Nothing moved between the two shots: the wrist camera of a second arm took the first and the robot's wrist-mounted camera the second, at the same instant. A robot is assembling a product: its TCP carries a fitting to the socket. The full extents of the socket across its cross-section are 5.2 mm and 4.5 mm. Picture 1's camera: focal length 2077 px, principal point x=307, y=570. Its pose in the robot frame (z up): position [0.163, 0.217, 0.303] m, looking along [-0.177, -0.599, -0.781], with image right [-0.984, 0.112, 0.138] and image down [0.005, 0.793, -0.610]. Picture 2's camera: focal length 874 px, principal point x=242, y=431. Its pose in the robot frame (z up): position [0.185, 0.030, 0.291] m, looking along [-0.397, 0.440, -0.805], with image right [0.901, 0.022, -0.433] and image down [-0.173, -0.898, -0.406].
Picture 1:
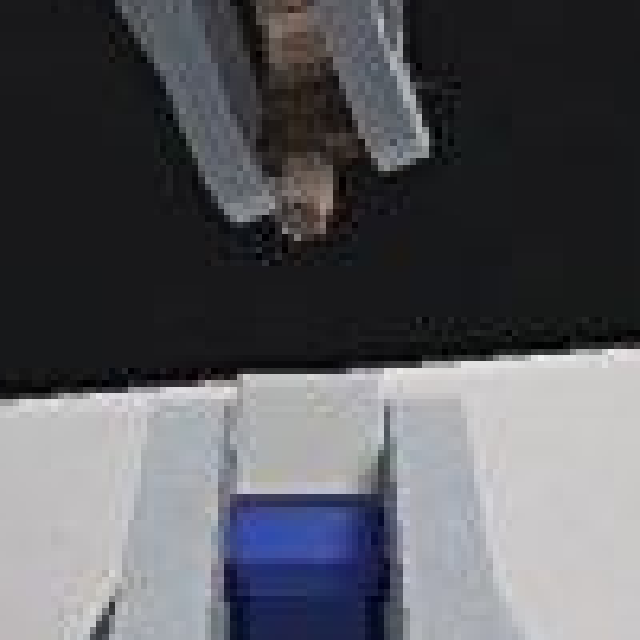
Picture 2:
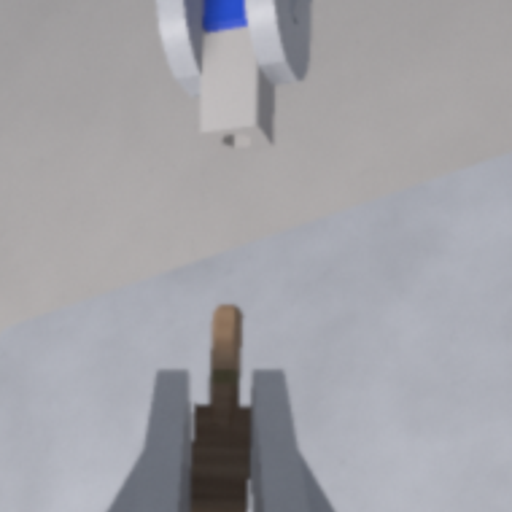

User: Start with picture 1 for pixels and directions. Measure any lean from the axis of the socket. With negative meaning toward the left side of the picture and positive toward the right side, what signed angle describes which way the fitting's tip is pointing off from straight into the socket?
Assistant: -2°

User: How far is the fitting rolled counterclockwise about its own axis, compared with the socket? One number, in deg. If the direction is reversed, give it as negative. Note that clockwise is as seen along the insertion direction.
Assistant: -15

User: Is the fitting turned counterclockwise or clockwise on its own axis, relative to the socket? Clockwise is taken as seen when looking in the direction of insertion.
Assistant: Clockwise

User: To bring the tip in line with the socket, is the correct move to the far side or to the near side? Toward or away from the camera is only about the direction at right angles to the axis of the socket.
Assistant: Far side

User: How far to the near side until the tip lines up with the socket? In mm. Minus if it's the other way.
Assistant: -3.6

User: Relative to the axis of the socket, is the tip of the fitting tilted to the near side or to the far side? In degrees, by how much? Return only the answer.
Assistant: Near side, 1 deg
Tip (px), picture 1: x=302, y=220
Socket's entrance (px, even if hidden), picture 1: x=307, y=429
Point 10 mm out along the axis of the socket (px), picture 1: x=307, y=360
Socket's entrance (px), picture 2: x=237, y=140
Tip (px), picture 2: x=228, y=306
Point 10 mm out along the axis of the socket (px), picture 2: x=236, y=205
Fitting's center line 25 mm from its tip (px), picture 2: x=220, y=479
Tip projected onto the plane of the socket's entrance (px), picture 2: x=231, y=130
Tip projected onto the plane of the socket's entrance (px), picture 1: x=301, y=382

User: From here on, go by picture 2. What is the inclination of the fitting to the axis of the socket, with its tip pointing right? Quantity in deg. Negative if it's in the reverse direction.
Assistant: 2

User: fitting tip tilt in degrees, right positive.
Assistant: 2
